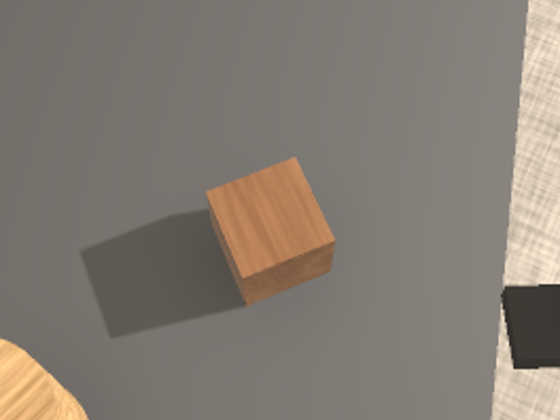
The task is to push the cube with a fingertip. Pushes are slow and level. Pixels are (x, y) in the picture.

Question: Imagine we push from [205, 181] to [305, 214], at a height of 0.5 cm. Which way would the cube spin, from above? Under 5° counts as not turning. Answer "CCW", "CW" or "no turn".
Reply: CW
